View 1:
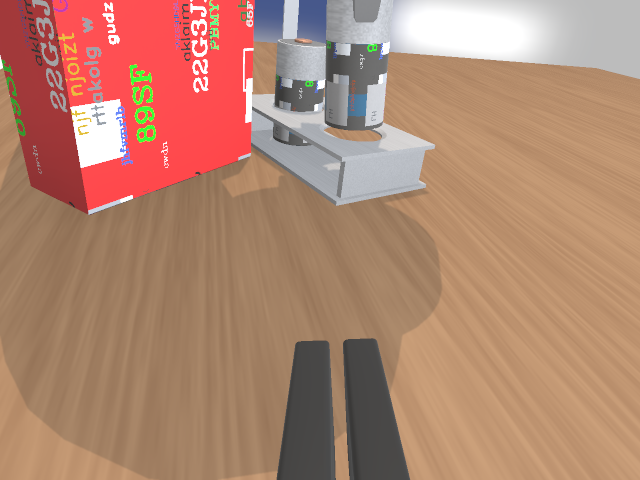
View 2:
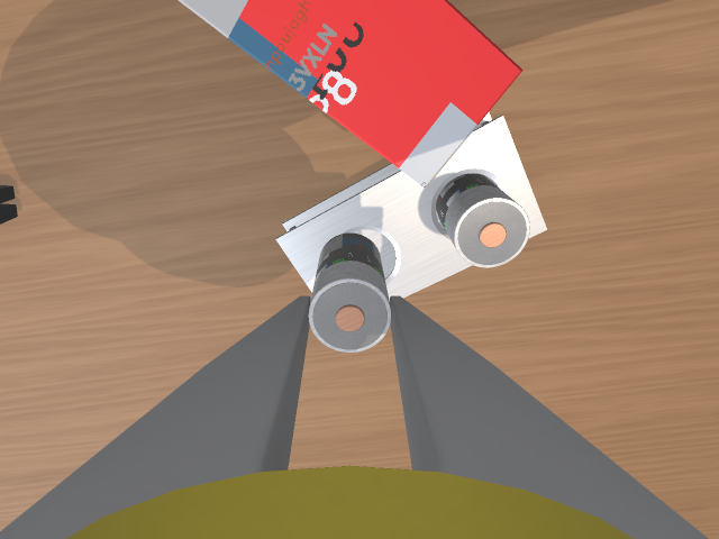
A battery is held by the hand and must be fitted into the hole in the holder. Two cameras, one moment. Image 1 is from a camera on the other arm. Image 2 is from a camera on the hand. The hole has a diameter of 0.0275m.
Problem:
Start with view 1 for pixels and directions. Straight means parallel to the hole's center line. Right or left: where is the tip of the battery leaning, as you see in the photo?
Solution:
right

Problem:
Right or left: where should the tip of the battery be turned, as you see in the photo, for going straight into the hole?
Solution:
left

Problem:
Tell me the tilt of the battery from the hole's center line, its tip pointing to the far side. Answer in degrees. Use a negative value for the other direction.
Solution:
1

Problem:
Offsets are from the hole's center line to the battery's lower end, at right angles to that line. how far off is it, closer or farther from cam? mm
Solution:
closer, 6.6 mm

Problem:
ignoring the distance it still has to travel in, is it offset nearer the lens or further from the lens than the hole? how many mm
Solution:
nearer the lens, 6.6 mm

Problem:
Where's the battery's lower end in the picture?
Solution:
(353,122)

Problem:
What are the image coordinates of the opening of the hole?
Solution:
(353,130)

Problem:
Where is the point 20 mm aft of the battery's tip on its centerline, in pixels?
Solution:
(355,75)

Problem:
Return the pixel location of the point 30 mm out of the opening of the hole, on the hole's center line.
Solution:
(362,62)

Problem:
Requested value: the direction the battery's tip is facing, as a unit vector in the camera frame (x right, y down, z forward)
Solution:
[-0.01, 0.87, 0.50]

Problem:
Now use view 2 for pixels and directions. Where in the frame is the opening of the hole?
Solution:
(364,260)

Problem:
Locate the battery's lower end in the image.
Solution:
(350,262)

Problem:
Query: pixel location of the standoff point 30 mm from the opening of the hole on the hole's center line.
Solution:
(367,293)

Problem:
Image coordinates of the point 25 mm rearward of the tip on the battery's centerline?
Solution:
(350,285)

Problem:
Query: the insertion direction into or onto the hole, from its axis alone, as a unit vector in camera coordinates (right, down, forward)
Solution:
[0.00, -0.43, 0.90]

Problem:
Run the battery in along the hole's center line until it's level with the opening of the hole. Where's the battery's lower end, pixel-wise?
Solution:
(350,257)

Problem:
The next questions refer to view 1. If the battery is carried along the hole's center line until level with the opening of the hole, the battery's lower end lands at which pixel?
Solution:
(351,134)

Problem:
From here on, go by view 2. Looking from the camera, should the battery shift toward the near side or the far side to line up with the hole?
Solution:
Far side
